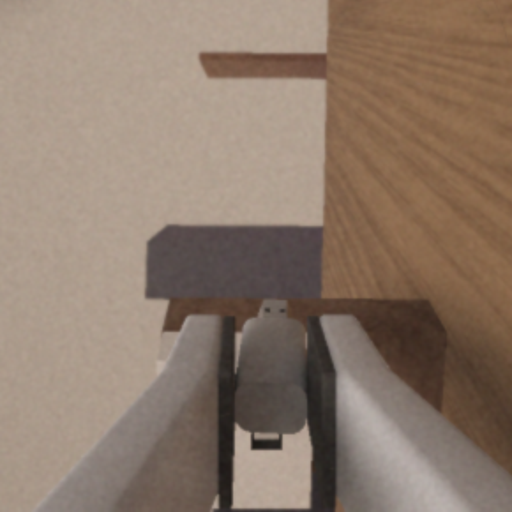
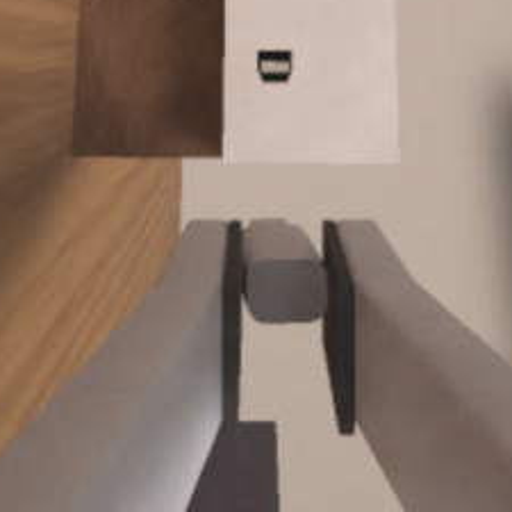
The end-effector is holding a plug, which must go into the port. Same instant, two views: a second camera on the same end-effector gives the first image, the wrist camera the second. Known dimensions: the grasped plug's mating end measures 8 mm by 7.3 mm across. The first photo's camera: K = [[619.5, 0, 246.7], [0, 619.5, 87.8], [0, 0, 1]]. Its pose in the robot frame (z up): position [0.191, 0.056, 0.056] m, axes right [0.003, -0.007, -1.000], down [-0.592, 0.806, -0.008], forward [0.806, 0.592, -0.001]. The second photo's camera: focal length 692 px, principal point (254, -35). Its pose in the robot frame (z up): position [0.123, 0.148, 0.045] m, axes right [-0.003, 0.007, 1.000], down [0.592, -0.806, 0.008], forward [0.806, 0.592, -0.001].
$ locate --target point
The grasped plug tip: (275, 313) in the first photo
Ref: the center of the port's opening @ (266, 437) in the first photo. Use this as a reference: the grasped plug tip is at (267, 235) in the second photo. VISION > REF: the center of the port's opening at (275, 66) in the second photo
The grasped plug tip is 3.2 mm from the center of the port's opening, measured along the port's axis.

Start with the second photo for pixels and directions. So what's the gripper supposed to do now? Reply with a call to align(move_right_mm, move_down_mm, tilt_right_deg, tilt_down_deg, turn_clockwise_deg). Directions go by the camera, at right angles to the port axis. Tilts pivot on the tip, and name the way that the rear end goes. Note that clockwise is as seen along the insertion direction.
align(1.9, -37.0, -4, -2, 0)
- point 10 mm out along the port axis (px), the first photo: (267, 466)
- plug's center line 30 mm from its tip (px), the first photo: (271, 387)
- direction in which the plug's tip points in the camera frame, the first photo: [0.07, -0.13, 0.99]
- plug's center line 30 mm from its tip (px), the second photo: (282, 279)
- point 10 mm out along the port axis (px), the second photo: (276, 65)
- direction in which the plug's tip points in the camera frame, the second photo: [-0.07, 0.13, 0.99]
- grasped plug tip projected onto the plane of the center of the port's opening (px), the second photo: (267, 232)
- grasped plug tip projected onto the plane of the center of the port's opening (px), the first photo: (275, 306)
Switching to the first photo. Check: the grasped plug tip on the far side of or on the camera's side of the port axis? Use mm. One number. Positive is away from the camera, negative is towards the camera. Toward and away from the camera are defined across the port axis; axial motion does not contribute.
-37
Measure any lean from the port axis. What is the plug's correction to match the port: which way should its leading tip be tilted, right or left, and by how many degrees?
Left, 4 degrees
